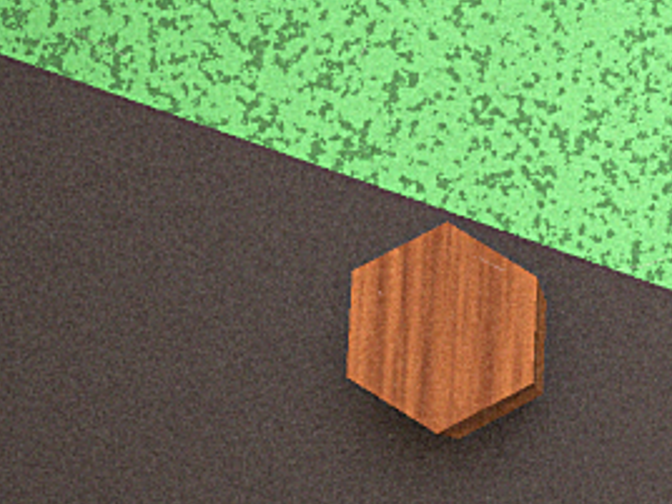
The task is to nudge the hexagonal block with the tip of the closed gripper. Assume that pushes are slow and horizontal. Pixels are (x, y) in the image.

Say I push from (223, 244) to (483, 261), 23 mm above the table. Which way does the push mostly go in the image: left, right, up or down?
right

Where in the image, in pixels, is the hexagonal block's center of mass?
(453, 336)

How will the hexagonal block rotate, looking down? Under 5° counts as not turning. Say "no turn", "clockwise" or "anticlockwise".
clockwise
